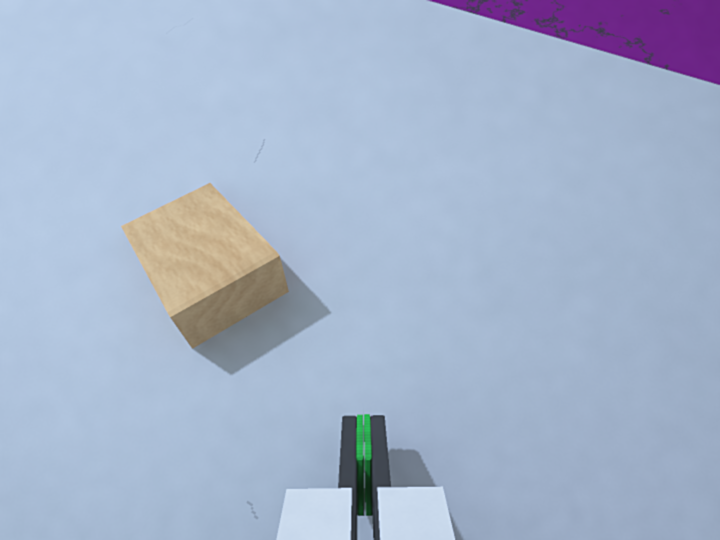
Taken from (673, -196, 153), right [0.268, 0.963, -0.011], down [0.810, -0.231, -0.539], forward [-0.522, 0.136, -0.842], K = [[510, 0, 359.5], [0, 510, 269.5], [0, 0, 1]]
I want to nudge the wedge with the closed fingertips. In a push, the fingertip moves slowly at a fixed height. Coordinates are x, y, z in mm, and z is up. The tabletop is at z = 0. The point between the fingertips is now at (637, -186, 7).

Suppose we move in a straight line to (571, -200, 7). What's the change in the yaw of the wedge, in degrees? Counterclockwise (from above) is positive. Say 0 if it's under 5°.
21

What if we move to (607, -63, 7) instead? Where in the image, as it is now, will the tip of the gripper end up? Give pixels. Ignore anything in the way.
(686, 254)
